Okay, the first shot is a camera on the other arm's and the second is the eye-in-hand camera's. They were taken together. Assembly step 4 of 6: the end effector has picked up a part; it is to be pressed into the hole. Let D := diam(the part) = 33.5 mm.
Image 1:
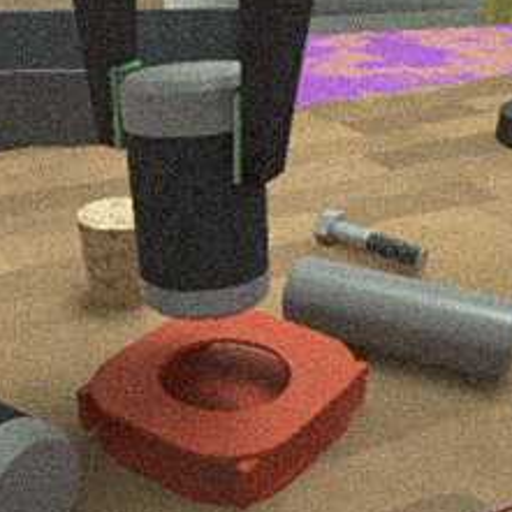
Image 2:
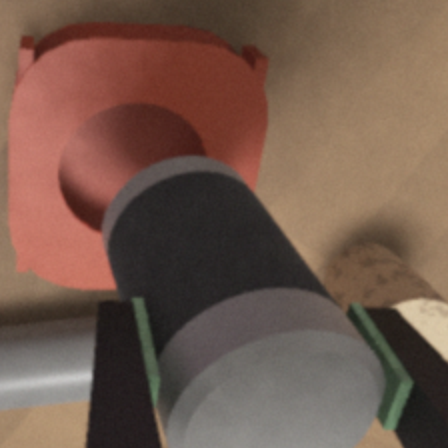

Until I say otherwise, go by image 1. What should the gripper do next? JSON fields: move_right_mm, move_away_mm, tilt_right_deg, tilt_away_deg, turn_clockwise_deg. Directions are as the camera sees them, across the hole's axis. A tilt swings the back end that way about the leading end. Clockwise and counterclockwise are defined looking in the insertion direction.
{"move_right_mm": 4.9, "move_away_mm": -5.6, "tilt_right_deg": 3, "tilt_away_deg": -6, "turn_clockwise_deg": 0}
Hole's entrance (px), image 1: (224, 372)
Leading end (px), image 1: (206, 297)
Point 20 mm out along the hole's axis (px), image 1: (225, 307)
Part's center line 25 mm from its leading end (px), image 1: (199, 204)
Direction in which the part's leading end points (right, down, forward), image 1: [0.07, 0.87, 0.48]
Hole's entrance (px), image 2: (133, 174)
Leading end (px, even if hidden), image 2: (176, 221)
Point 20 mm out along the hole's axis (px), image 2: (143, 214)
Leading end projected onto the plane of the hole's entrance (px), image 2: (162, 181)
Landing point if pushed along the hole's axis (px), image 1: (206, 361)
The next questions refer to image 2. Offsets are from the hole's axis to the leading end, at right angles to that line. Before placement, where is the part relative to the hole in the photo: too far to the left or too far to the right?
It's too far to the right.
